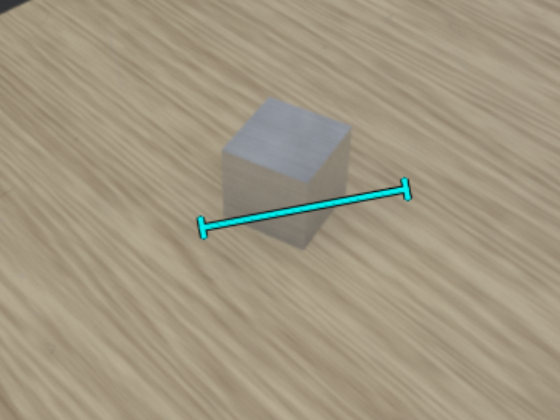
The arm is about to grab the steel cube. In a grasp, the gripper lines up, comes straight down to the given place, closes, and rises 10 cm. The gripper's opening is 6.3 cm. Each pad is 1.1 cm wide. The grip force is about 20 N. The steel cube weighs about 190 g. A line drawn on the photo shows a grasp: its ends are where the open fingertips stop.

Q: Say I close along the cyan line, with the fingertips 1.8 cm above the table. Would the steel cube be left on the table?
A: Yes.
